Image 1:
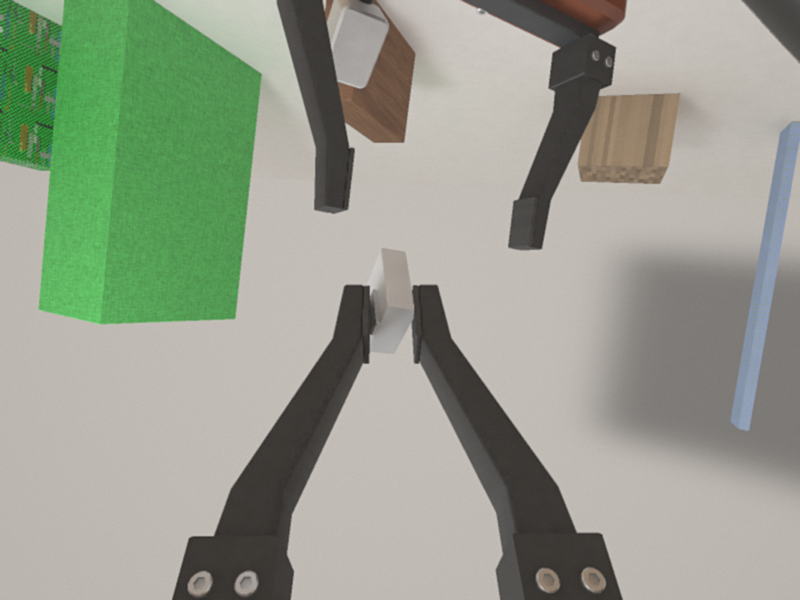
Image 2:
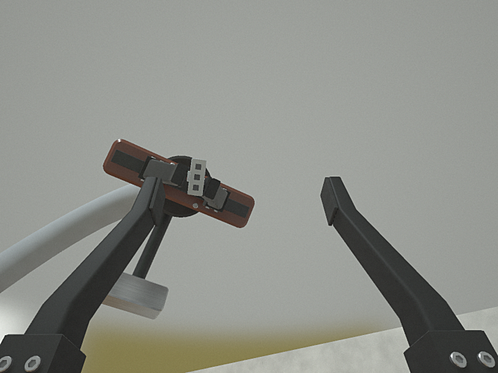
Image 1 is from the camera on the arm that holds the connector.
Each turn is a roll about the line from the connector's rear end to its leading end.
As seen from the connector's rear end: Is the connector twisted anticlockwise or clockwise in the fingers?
Clockwise

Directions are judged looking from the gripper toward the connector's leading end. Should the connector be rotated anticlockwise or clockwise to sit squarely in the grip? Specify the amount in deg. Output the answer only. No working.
Anticlockwise, 16.9 degrees

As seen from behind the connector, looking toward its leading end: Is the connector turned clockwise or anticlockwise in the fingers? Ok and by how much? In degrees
Clockwise, 16.9 degrees

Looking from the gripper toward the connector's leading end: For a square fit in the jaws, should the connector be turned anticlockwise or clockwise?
Anticlockwise
